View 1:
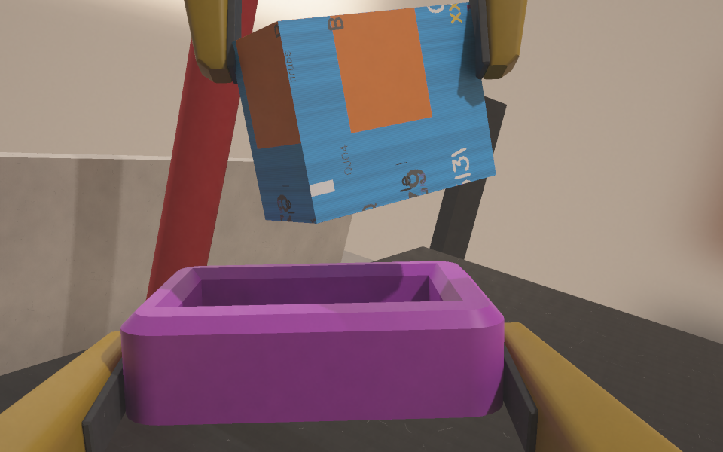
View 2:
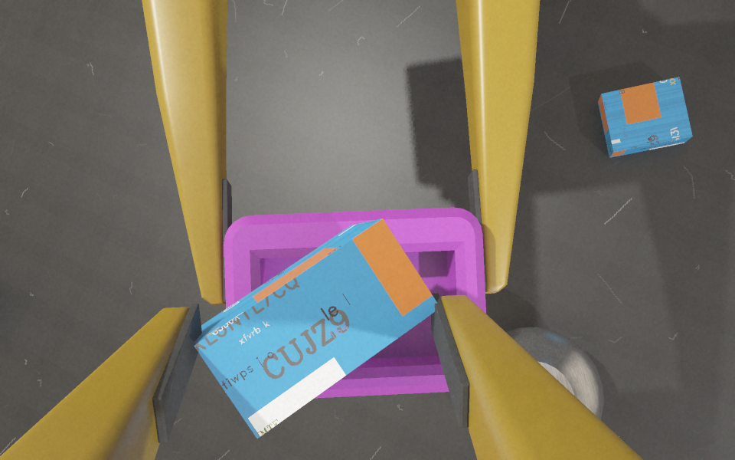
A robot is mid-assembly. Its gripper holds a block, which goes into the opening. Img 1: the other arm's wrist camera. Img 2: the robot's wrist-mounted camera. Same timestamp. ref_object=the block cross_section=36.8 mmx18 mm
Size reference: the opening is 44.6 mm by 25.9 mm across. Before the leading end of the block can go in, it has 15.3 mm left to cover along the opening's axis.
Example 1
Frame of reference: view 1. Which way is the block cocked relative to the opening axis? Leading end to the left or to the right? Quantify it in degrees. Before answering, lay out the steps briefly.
Leading end at [382, 197]
20 mm back along its center line: [361, 81]
If it were straight, that would be at [381, 79]
The difference has a component of 19.4 px to the left
At about 5.92 px/mm, that's 19.4 / 5.92 = 3.3 mm
Its tail end leans asin(3.3 / 20) = 9° that way, so its leading end points to the right
Answer: right, 9 degrees
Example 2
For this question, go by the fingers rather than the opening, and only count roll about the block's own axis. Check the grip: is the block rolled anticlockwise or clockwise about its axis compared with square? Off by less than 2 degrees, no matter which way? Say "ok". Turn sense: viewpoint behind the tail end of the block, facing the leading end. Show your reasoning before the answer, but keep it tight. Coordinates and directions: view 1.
Across its leading end, its midline runs from [289, 221] to [462, 176]
Square in the fingers, that would run from [277, 216] to [487, 177]
So it's rolled about 31° anticlockwise
Answer: anticlockwise
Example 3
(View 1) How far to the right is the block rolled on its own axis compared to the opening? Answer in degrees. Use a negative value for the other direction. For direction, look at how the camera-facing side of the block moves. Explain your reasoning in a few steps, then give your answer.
Across its leading end, its midline runs from [289, 221] to [462, 176]
Matched to the opening, that would run from [277, 216] to [487, 177]
So it's rolled about 31° to the right
Answer: 31
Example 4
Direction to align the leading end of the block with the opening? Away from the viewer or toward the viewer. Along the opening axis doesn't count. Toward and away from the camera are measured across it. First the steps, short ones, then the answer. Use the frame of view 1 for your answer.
Leading end at [382, 197], opening at [312, 282]
Gap along the axis ≈ 15.3 mm
Pushed straight in, it lands at [383, 283]
Its miss has a component of 2.3 px toward the viewer
Scale that way ≈ 1.28 px/mm
Offset = 2.3 / 1.28 = 1.8 mm
Answer: away
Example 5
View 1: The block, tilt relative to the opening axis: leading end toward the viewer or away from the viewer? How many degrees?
0 degrees
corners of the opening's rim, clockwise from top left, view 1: [200, 270], [428, 265], [448, 297], [169, 303]
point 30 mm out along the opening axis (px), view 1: [308, 112]
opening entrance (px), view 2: [360, 311]
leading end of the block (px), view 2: [300, 312]
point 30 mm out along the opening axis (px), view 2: [365, 326]
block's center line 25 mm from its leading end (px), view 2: [317, 323]
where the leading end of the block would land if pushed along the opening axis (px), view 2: [304, 305]
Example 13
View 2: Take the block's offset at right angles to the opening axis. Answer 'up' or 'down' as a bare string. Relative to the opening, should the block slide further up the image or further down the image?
down
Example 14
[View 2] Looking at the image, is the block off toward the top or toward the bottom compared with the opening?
It's off toward the top of the image.
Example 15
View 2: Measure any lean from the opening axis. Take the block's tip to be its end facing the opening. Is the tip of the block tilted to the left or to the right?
The tip is tilted to the left.
